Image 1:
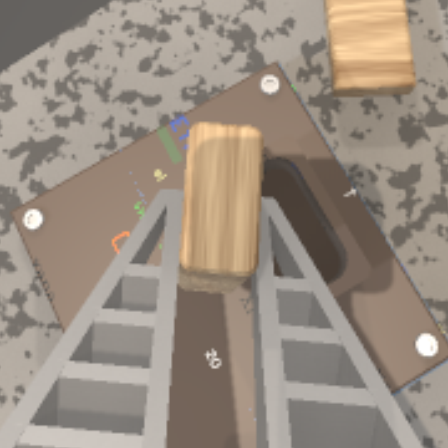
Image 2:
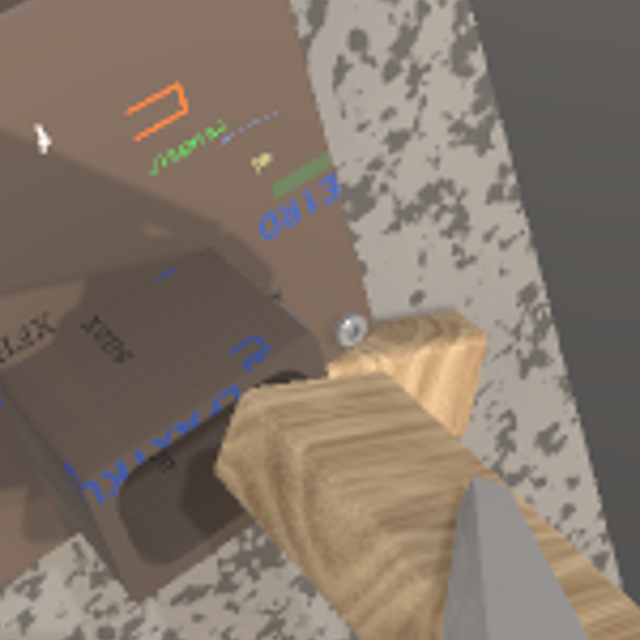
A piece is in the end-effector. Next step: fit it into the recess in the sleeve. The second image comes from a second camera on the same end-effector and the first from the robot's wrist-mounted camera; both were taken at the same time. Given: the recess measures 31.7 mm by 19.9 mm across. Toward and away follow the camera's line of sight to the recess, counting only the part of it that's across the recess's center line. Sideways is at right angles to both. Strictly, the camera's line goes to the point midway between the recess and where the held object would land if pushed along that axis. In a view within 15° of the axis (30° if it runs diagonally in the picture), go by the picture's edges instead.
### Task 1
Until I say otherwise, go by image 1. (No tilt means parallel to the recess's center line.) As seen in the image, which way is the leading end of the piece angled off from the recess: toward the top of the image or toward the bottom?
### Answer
bottom
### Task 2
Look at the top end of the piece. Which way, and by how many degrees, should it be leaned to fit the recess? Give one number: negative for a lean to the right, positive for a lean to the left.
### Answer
+5°
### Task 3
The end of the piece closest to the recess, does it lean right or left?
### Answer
It leans left.
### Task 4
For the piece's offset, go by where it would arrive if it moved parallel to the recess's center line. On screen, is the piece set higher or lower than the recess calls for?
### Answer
lower
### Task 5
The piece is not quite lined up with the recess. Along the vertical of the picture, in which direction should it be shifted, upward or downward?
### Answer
Upward
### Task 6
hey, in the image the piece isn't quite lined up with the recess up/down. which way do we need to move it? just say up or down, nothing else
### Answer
up
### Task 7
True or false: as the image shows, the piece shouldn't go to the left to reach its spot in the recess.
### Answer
True
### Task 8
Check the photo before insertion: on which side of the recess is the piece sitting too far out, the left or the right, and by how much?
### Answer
The left, 17.5 mm
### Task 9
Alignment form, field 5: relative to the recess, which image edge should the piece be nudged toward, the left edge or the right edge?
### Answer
Right edge
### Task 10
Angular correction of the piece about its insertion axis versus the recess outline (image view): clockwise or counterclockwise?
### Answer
counterclockwise
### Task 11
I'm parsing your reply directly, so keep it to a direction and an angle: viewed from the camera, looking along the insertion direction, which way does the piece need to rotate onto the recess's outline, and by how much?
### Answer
counterclockwise 33°
